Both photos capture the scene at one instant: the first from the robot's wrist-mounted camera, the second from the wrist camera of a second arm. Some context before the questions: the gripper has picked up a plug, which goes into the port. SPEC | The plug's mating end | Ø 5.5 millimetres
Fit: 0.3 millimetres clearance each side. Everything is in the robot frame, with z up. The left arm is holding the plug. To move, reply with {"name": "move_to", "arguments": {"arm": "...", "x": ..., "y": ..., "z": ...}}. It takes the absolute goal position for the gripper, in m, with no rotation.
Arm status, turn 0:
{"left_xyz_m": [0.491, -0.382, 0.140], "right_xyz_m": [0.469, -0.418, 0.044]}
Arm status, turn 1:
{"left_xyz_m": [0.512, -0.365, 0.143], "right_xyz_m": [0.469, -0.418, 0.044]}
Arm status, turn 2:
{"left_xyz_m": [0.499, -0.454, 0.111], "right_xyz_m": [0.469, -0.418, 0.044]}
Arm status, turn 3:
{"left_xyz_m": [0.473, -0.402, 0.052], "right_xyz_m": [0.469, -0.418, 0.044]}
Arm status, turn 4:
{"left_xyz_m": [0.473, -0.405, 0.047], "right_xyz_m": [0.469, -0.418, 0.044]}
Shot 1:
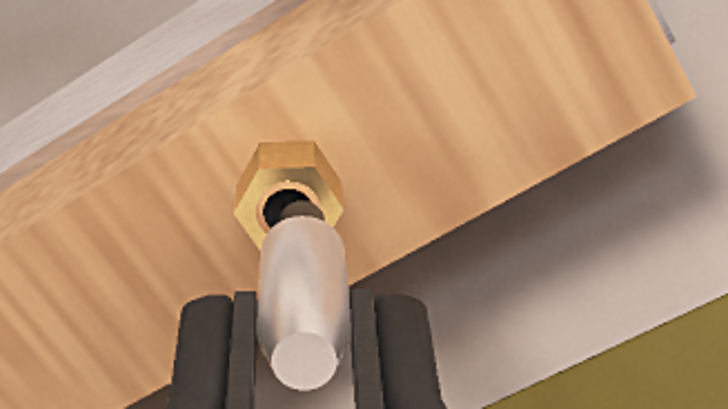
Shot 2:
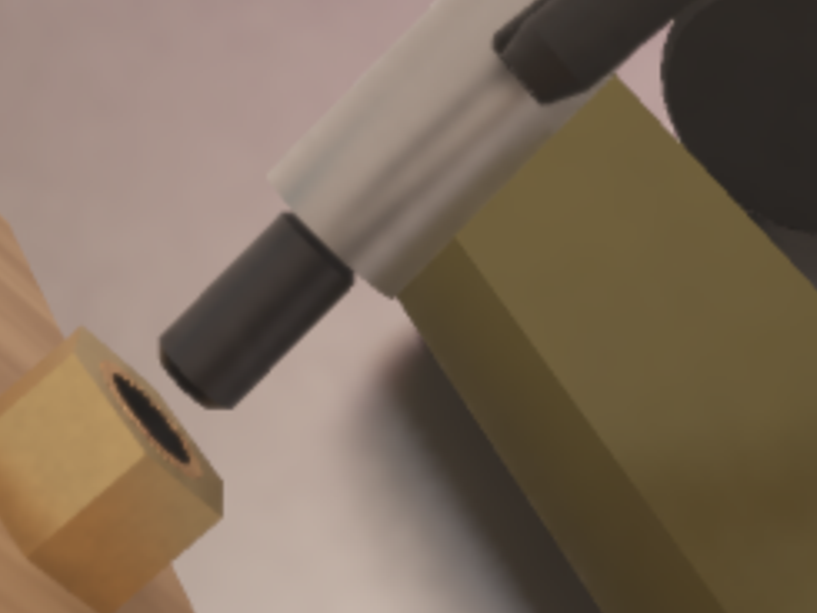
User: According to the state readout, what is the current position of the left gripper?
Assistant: [0.473, -0.405, 0.047]

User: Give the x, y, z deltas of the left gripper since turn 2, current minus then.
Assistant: [-0.026, 0.049, -0.064]

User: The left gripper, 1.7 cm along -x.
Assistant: {"name": "move_to", "arguments": {"arm": "left", "x": 0.456, "y": -0.405, "z": 0.047}}
